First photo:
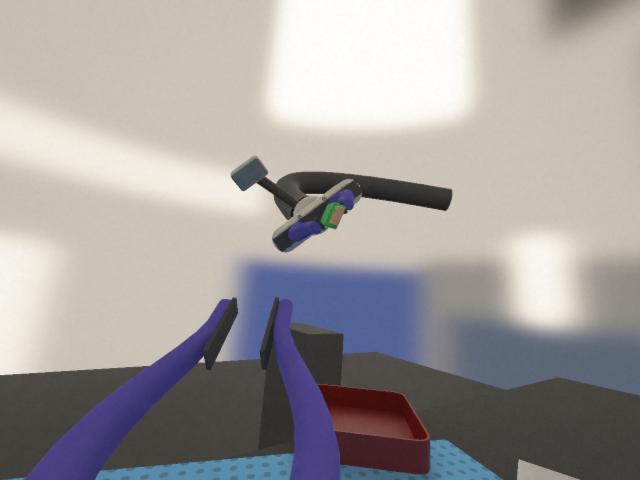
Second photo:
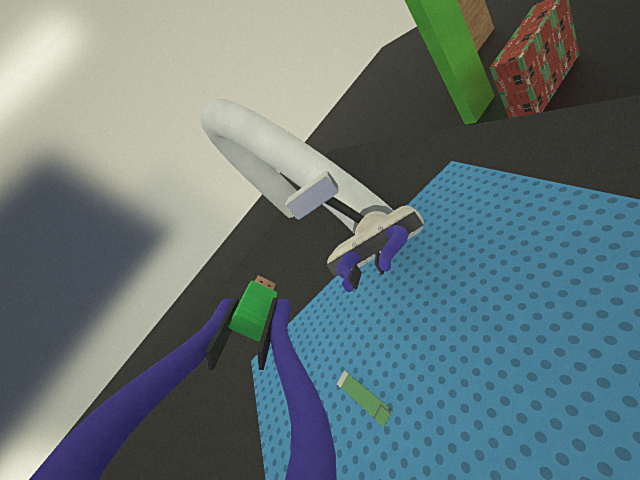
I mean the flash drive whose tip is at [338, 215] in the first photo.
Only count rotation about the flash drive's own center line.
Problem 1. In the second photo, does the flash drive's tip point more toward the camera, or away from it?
Away
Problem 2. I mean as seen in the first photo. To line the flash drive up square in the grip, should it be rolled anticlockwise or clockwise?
Clockwise
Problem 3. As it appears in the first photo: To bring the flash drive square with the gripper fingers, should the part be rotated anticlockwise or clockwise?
Clockwise
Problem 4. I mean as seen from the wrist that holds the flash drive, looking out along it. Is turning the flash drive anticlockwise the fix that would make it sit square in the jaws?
Yes
